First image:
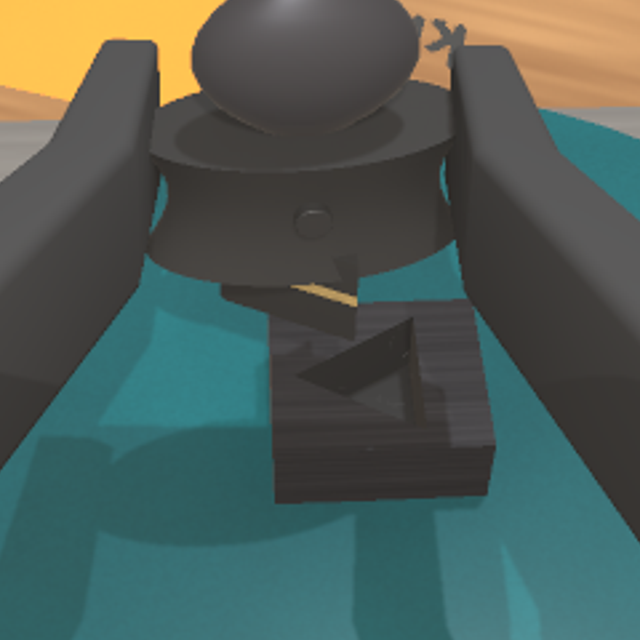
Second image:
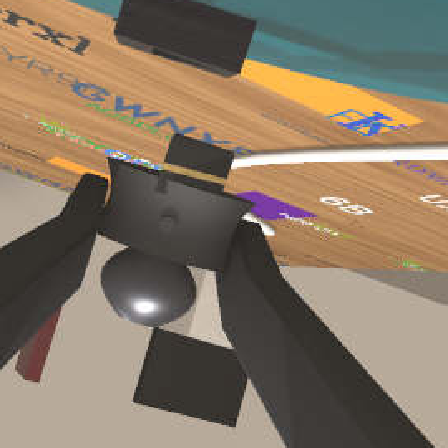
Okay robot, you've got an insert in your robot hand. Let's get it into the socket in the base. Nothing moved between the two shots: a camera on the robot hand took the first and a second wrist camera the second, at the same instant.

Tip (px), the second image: (194, 139)
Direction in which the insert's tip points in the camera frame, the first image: [0.00, 0.75, 0.66]
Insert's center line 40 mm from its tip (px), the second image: (140, 311)
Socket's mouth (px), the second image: (175, 57)
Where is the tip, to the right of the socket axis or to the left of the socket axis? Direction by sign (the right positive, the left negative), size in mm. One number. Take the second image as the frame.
9.0
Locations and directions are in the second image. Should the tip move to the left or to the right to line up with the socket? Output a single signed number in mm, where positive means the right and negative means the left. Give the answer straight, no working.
-9.0
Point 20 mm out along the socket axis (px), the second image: (147, 149)
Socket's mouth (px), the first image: (378, 373)
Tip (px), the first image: (303, 293)
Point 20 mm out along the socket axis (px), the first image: (386, 256)
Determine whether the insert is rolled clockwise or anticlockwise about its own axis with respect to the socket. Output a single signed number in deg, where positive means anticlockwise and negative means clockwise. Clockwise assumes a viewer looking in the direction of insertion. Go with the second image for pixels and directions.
5
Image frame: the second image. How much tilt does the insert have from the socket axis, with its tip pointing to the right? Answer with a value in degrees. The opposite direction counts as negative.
0
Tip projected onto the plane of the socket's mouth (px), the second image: (216, 70)
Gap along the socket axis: 14.9 mm
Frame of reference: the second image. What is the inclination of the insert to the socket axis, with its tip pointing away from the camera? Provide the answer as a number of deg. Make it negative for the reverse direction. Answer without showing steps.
0
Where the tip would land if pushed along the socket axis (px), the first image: (302, 378)
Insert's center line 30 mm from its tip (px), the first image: (305, 83)
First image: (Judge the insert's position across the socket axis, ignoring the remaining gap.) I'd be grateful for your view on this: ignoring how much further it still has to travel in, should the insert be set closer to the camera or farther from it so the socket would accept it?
farther
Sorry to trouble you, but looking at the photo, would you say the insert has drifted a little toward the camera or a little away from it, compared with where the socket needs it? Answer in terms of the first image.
toward
